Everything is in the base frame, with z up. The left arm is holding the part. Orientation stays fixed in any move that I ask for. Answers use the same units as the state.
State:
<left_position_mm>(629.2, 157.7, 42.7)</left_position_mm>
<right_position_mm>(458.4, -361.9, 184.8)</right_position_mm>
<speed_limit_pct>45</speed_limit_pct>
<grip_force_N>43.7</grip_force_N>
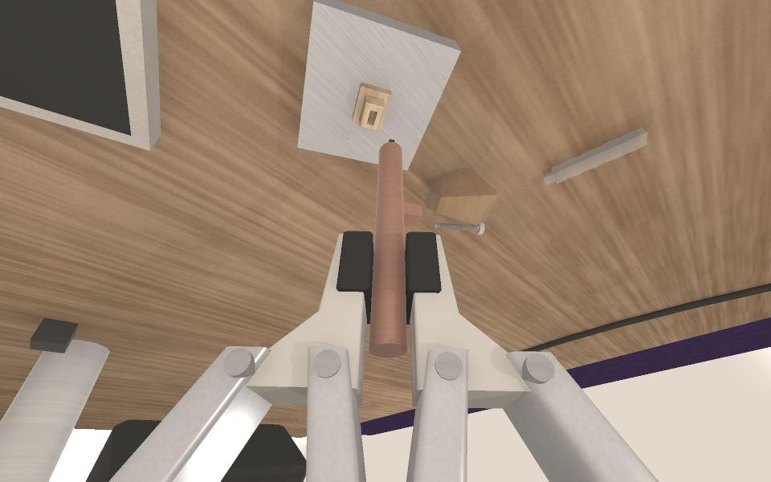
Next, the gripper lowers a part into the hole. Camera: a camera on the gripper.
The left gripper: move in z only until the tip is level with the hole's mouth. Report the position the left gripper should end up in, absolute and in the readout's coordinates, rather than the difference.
(629.2, 157.7, 40.1)

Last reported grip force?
43.7 N

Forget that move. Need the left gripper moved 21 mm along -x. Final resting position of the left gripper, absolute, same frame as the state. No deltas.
(608.2, 157.7, 42.7)
